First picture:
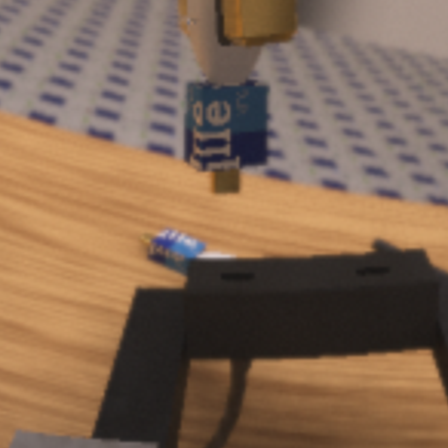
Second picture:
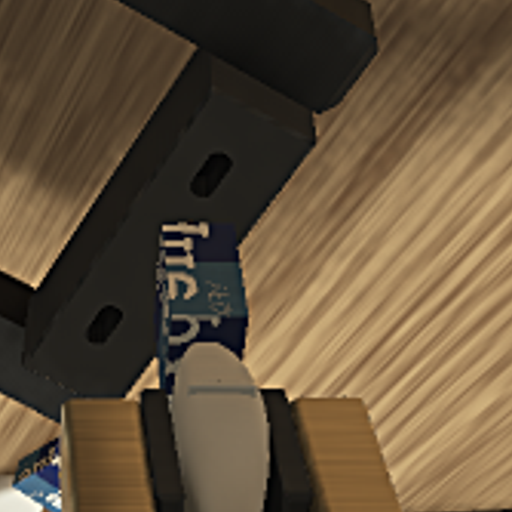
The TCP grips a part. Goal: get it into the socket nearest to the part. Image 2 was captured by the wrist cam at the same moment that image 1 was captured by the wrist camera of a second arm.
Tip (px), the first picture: [225, 192]
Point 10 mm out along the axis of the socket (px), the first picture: [235, 230]

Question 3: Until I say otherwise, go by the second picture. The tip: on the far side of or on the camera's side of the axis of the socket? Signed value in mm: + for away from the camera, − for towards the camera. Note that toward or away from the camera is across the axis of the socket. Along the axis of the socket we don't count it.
-3.2

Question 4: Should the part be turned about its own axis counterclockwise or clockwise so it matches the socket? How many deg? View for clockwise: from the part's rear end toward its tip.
Clockwise, 27.3 deg
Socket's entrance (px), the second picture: [210, 175]
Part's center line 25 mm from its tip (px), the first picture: [227, 52]
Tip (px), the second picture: [189, 241]
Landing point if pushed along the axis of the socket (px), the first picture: [229, 286]

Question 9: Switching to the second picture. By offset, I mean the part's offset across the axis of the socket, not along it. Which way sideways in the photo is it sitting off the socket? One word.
left

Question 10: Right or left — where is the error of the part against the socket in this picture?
Left

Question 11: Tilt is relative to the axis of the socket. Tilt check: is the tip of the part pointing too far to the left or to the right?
left
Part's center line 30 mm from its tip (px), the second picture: [213, 442]
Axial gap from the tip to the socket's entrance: 19.6 mm
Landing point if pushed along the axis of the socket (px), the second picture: [187, 152]

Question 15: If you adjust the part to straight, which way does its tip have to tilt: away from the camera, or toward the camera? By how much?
Away from the camera, 5.2 degrees
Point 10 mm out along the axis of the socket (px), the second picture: [212, 219]
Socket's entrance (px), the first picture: [237, 276]

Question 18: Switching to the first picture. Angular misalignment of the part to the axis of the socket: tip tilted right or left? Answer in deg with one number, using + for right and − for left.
-2.8

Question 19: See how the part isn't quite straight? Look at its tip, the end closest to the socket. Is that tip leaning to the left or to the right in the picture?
Left
